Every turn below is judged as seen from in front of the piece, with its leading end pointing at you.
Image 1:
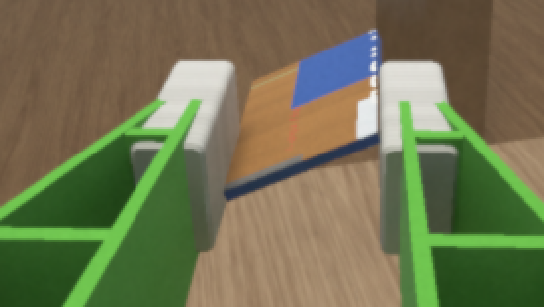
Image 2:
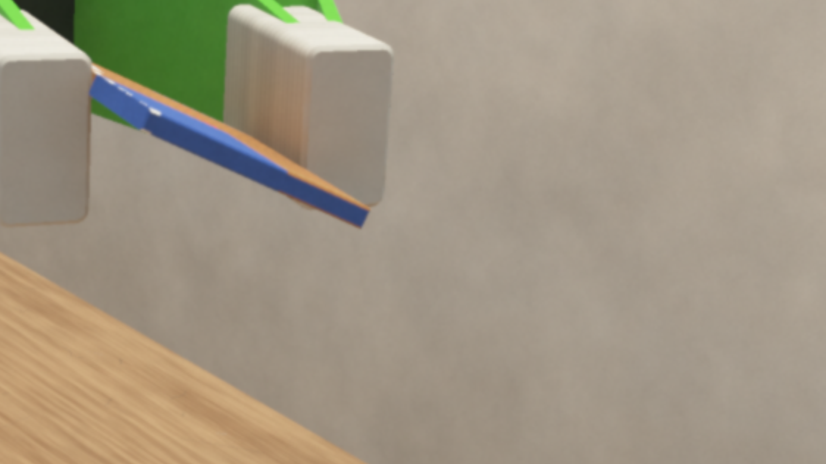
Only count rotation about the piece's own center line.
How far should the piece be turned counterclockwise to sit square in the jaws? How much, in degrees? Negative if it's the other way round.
25
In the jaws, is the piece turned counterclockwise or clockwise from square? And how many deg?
Clockwise, 25°
